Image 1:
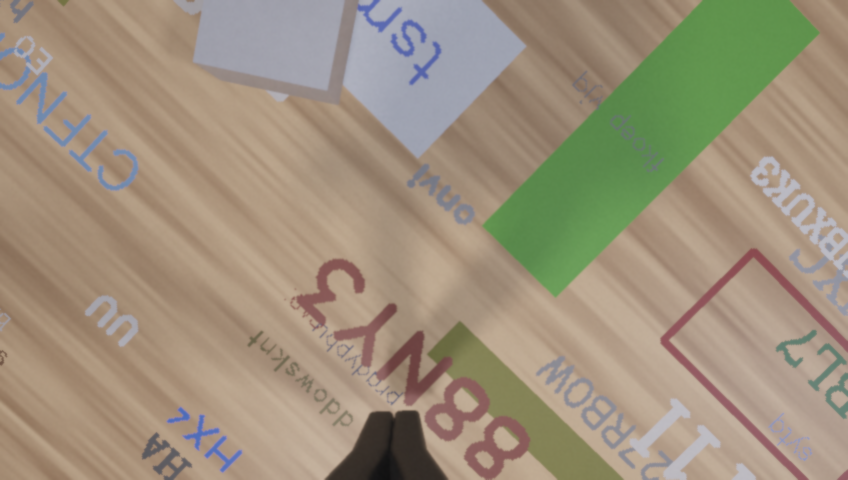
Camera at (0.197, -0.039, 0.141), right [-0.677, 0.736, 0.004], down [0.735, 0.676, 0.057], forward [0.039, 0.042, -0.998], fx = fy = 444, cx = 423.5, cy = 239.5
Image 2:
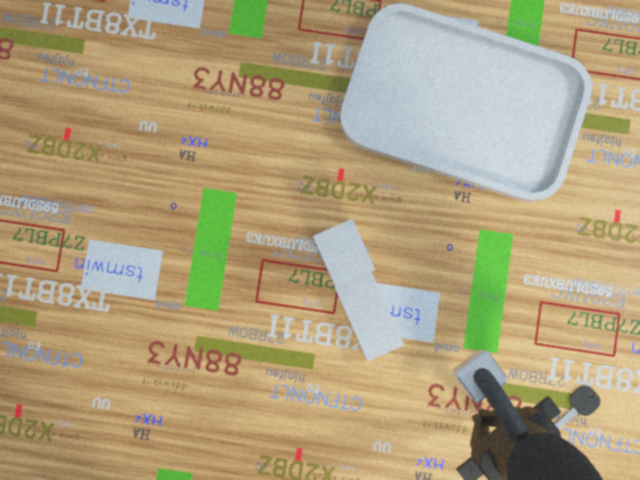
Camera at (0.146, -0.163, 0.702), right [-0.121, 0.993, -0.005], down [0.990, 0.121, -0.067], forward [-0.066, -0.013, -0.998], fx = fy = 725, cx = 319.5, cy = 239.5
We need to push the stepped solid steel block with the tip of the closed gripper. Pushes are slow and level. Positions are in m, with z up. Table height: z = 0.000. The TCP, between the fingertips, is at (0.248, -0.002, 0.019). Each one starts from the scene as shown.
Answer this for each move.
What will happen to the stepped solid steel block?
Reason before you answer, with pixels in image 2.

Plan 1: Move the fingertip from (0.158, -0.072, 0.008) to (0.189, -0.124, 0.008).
Center of mass: (350, 271)
Path: (415, 312) to (357, 338)
Looking along the push, its line passes 0.061 m left of the center of mass.
Pushing on the left turns it clockwise.
Answer: It slides, and turns clockwise by about 30° (seen from above).

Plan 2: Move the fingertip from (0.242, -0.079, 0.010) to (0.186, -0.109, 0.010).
Center of mass: (350, 271)
Path: (399, 400) to (374, 337)
The line of the push goes through the center of mass.
That leaves almost no lever to turn it.
Answer: It slides along with almost no turn.
